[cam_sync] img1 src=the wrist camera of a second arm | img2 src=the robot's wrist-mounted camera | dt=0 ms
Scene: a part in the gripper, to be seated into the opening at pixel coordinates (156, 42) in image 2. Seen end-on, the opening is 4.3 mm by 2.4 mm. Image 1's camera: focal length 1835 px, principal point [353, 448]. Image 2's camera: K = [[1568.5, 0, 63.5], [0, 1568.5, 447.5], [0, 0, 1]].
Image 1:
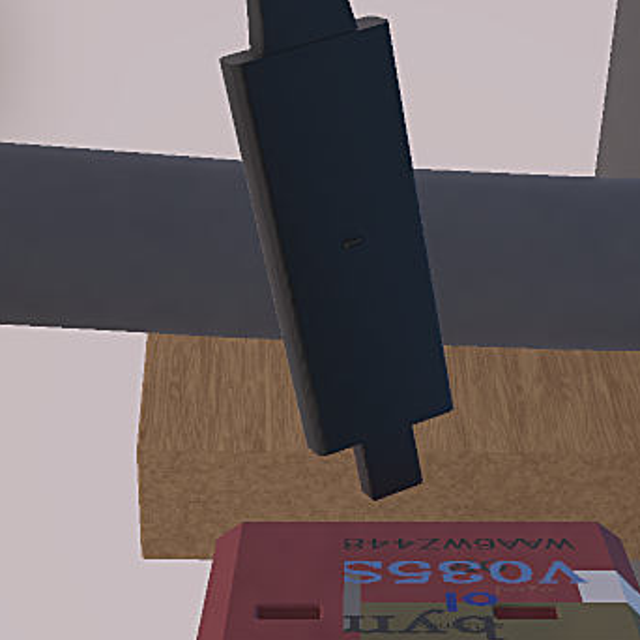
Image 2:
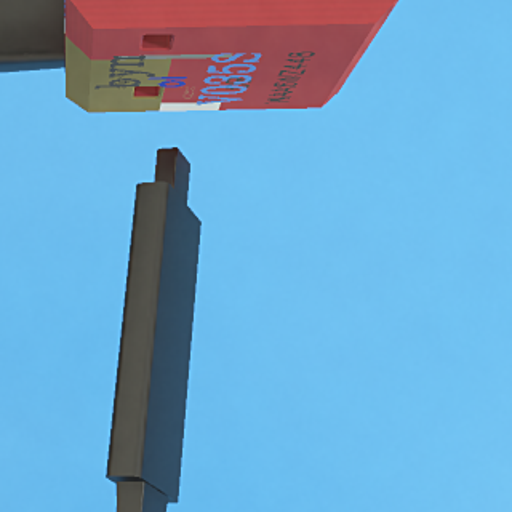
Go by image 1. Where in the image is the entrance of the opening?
[288, 611]
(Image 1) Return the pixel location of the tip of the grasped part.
[392, 487]
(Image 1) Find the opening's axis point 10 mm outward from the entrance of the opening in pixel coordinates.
[287, 469]
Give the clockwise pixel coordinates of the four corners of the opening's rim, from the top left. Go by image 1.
[258, 604], [320, 604], [320, 618], [256, 618]
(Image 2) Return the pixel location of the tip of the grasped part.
[174, 156]
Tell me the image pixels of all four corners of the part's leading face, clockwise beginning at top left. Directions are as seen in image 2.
[156, 148], [177, 146], [191, 164], [170, 165]
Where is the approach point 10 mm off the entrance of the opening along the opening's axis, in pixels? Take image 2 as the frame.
[159, 159]
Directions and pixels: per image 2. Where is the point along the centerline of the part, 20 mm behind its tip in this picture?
[153, 372]
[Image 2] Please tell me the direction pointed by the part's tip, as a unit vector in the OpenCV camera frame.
[0.10, -0.97, 0.22]
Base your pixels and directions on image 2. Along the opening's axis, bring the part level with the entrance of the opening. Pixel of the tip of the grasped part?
[172, 65]
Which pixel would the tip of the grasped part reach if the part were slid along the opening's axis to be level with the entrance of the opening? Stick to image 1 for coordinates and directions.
[391, 601]
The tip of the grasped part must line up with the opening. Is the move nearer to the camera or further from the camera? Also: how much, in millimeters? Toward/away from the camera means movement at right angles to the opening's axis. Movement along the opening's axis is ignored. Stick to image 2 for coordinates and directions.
Nearer, 7.1 mm
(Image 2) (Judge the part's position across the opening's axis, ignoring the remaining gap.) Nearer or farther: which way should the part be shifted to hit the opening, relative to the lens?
Nearer
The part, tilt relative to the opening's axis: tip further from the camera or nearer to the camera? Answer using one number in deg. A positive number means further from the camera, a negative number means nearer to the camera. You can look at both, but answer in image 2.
+11
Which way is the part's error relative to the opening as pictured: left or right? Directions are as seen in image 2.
Right
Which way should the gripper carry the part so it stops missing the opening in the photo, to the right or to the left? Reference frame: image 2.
It should carry it to the left.
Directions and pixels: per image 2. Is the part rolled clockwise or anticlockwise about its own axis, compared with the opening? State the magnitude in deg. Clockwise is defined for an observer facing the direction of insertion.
Anticlockwise, 23 degrees
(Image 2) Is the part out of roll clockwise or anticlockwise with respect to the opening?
Anticlockwise
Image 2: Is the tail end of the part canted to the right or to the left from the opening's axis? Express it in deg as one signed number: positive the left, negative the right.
+6
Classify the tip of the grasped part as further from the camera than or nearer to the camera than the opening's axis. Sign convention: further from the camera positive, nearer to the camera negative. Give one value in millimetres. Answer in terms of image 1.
+1.7
